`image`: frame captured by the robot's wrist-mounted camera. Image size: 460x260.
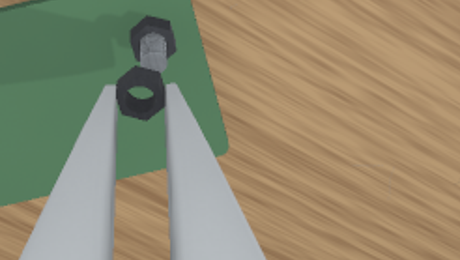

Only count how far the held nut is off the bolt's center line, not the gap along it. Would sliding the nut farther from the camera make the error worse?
Yes
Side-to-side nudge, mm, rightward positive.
3 mm
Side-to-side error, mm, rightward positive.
-3 mm
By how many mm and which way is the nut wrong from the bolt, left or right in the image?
3 mm left
